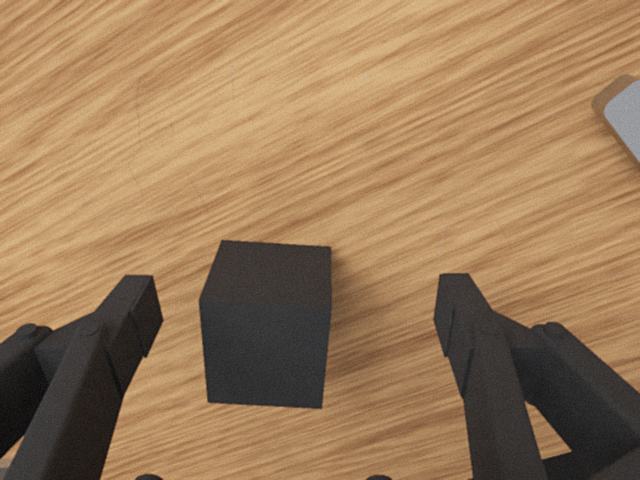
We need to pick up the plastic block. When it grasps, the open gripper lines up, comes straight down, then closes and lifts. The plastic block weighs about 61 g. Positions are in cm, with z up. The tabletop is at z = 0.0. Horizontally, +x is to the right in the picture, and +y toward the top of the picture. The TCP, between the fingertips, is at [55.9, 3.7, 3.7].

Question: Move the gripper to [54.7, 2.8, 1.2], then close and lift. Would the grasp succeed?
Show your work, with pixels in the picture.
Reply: Open fingertips: [153, 275] and [386, 274]
Their height above the table: 1.2 cm
Way in: clear.
The fingers overlap it by 2.4 cm from their tips.
Width at the pads: 4.1 cm
Once gripped, the pads press on it head-on.
Weight: about 61 g
Center of mass: [270, 322], 1.9 cm horizontally from the middle of where it's gripped
The pads can hold that.
Answer: Yes

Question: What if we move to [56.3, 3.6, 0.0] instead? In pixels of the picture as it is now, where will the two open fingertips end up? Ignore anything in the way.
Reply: [201, 239] and [427, 237]

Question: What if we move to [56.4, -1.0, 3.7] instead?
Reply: [196, 405] and [433, 405]

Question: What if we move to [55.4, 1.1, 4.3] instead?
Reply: [153, 375] and [415, 375]

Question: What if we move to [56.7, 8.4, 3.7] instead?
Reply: [160, 146] and [496, 142]

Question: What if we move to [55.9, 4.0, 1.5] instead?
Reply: [177, 252] and [424, 250]

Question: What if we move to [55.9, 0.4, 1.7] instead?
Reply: [190, 335] and [413, 334]

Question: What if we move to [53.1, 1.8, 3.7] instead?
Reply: [84, 344] and [342, 343]
